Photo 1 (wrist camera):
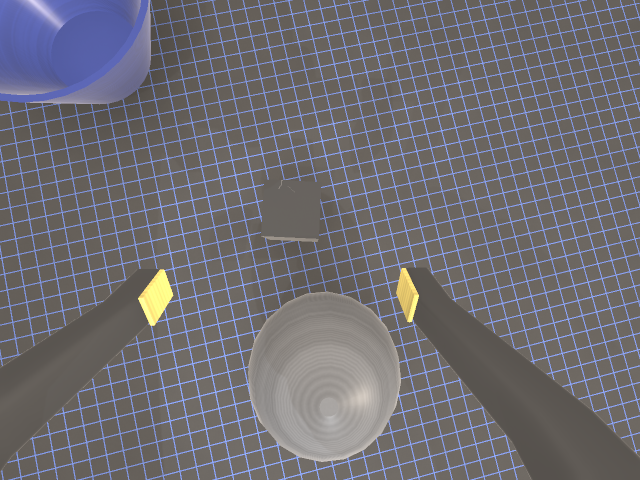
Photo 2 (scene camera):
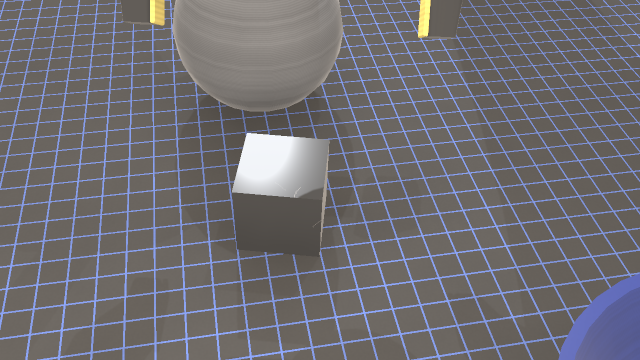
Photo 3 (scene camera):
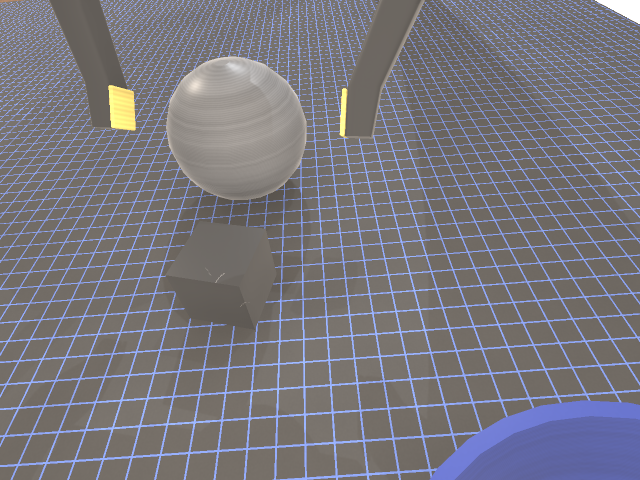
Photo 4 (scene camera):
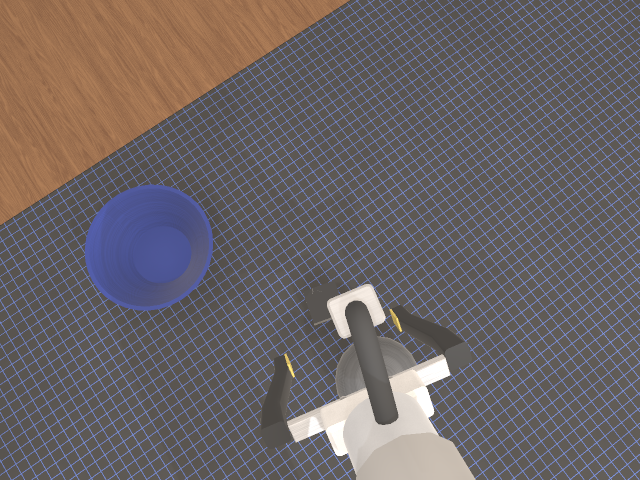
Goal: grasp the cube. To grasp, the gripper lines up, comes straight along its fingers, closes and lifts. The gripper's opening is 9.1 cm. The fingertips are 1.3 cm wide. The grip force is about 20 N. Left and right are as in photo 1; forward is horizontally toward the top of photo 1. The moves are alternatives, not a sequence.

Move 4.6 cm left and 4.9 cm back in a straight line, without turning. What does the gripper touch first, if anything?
The ball

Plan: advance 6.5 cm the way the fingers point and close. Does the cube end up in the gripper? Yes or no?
Yes

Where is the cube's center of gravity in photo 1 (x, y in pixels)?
[293, 213]

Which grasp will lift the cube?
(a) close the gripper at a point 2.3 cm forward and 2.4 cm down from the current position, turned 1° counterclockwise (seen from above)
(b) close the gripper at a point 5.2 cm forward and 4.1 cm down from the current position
(b)

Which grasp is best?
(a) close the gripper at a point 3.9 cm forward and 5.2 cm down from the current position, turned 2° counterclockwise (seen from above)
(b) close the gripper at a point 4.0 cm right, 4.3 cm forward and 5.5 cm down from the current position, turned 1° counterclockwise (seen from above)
(a)

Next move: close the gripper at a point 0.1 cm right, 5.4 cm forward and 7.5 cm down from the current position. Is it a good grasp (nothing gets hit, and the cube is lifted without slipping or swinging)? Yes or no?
No
